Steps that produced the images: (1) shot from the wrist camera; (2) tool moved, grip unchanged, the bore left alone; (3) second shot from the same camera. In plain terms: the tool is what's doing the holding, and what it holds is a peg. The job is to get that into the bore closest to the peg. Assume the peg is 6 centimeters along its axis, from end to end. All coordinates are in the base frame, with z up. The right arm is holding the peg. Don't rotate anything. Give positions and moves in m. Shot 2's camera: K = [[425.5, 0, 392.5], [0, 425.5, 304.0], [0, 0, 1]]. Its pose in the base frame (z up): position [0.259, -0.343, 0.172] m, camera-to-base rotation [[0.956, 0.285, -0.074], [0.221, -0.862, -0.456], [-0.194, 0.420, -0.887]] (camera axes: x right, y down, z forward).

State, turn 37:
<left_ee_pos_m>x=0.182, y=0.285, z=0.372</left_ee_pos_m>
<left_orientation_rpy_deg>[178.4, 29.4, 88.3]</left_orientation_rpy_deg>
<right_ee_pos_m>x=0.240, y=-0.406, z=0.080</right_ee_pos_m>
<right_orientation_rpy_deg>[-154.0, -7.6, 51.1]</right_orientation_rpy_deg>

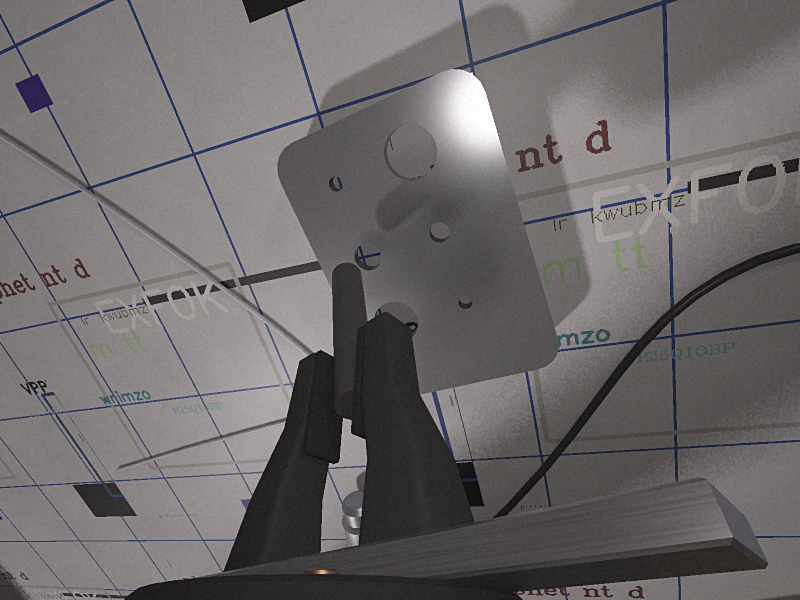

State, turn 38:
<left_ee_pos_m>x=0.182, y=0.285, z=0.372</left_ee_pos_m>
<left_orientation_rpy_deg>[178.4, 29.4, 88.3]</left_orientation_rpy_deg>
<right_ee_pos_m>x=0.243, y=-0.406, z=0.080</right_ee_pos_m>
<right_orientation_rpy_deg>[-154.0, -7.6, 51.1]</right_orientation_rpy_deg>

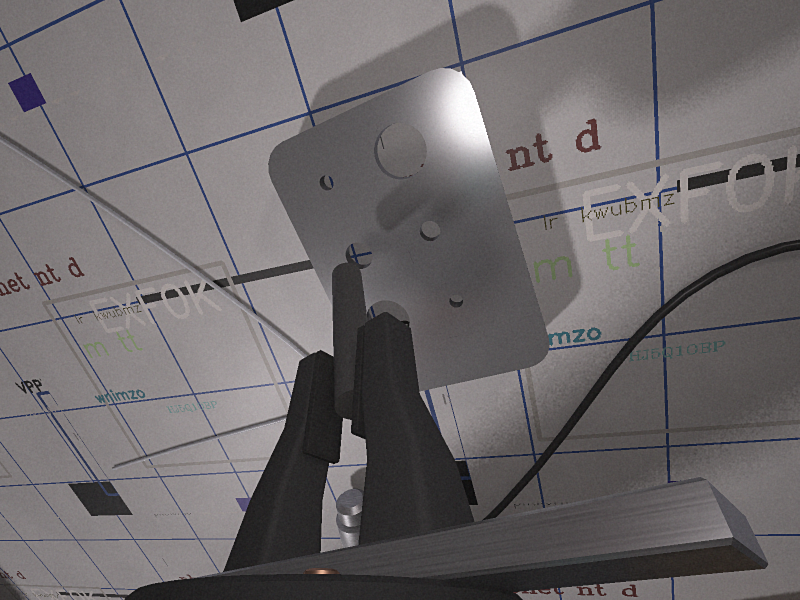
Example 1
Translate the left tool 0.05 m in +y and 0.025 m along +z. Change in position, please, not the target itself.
x=0.000, y=0.050, z=0.025
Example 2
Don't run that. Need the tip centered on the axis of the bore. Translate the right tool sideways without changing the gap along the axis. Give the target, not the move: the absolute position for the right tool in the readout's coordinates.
x=0.242, y=-0.405, z=0.080
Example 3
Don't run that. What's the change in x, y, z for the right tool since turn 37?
x=0.003, y=0.000, z=0.000
